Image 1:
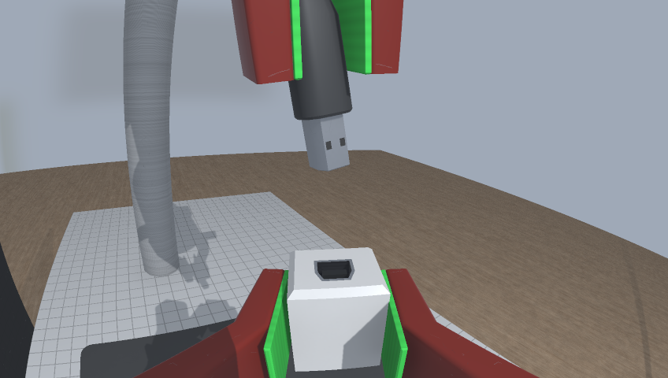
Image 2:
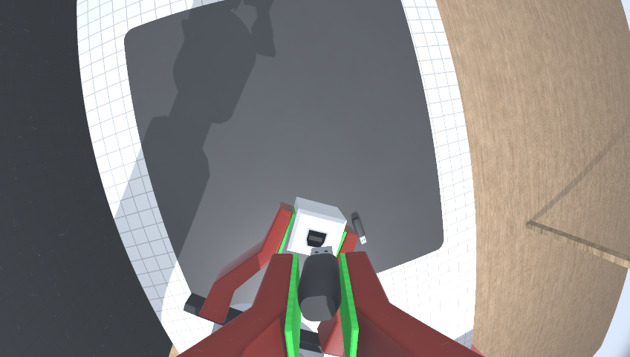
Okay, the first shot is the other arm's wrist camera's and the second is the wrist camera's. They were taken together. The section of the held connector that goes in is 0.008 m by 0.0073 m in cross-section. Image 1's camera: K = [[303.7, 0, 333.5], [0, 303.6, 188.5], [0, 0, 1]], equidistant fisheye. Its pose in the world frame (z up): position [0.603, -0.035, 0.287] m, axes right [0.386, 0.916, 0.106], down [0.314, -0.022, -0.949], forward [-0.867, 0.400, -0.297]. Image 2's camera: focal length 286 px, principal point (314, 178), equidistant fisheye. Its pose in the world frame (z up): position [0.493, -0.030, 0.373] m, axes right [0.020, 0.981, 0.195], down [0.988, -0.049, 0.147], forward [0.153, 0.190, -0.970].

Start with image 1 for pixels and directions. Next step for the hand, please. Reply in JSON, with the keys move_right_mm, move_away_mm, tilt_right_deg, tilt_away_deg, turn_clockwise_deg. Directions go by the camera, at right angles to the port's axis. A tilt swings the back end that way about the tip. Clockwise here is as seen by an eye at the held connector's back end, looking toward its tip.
{"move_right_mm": 0.9, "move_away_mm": -2.9, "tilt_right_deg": 9, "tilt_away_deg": 2, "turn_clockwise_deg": 24}
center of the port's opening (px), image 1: (334, 269)
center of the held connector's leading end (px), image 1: (331, 165)
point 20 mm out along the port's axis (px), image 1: (335, 197)
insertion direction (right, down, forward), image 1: [-0.01, 0.95, 0.32]
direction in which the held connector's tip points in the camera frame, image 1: [0.15, 0.93, 0.34]
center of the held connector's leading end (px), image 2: (322, 255)
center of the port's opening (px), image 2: (315, 239)
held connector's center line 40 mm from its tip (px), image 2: (318, 309)
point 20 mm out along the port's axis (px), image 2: (320, 255)
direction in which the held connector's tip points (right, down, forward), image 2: [0.06, -0.11, 0.99]
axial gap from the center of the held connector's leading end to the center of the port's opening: 26.9 mm
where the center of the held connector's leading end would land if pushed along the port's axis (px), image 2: (316, 233)
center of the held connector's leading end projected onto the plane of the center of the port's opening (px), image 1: (331, 263)
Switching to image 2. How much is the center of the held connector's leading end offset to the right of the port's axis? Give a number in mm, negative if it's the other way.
1.0
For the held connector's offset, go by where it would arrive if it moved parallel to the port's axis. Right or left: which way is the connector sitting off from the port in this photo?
right
